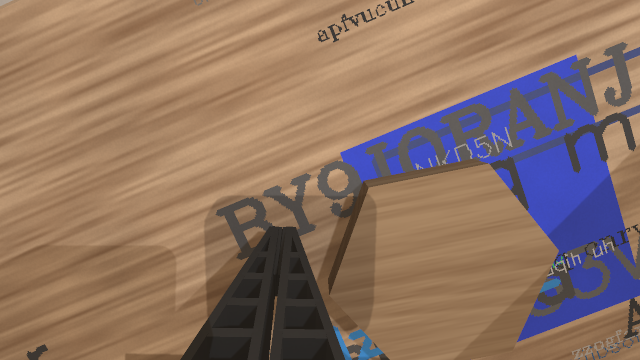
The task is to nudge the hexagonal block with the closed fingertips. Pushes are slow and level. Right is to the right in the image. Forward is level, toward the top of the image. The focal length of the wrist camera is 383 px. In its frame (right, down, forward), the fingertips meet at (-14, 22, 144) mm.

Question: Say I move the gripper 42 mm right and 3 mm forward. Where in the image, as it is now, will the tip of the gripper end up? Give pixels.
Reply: (393, 228)

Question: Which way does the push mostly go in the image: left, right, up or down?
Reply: right

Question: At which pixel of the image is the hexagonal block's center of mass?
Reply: (437, 265)

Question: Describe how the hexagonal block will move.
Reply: It slides, and turns clockwise by about 10° (seen from above).
